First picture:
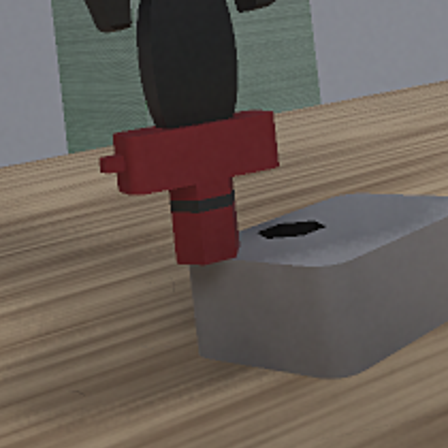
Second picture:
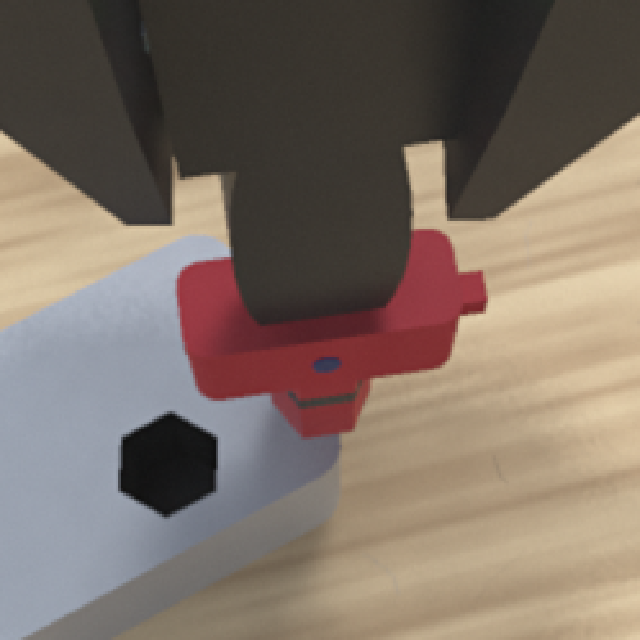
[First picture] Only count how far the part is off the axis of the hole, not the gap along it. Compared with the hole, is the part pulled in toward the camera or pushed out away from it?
Pulled in

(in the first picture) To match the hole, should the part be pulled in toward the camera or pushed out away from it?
Pushed out

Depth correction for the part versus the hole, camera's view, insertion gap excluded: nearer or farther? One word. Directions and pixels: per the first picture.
farther

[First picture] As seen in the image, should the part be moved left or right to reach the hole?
Right

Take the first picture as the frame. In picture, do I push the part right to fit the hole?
Yes

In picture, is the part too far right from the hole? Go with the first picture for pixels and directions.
No
